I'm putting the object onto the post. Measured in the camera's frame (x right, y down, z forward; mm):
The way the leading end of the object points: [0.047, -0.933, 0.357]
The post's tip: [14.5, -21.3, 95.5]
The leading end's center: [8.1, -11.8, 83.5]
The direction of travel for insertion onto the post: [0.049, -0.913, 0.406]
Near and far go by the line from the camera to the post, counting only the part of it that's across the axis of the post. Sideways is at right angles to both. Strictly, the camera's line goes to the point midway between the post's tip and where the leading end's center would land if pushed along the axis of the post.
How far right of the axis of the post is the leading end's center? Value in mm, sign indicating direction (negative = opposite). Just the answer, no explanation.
-4.8

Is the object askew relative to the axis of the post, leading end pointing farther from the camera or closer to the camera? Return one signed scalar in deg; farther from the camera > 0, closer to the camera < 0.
-3

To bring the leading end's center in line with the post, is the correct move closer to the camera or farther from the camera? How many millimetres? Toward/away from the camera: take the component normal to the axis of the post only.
7.7 mm farther
